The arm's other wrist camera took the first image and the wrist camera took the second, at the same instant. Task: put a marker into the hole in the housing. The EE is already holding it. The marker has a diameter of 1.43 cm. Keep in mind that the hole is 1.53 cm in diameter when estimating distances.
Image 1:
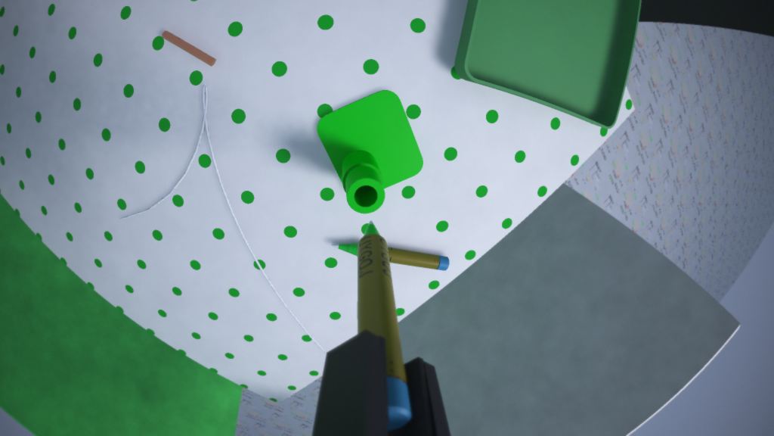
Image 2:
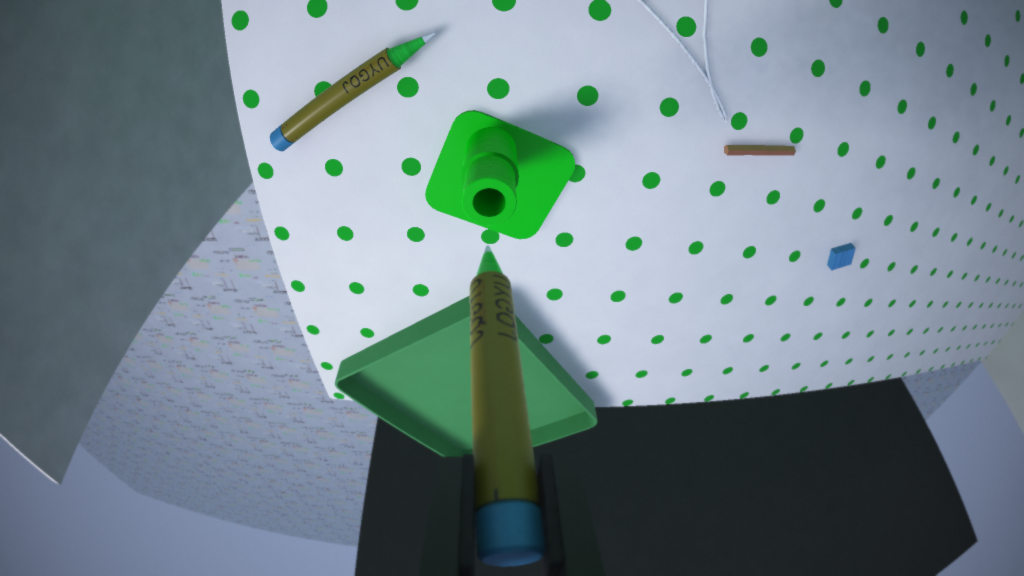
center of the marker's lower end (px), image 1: [371, 221]
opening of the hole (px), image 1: [365, 196]
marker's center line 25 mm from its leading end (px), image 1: [372, 245]
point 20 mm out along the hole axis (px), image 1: [368, 209]
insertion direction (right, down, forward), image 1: [-0.14, -0.45, 0.88]
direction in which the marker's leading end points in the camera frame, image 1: [-0.07, -0.45, 0.89]
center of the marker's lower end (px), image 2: [487, 246]
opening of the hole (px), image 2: [489, 202]
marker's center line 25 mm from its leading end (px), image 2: [490, 286]
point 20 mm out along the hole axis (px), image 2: [488, 226]
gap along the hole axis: 34.9 mm
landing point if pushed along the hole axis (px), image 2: [489, 202]
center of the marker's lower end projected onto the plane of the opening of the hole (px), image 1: [365, 196]

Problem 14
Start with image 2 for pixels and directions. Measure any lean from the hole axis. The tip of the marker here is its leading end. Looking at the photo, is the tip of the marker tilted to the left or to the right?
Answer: To the left.

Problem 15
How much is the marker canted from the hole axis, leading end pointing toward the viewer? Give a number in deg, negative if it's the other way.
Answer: -3

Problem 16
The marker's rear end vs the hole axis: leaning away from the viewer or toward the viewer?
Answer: toward
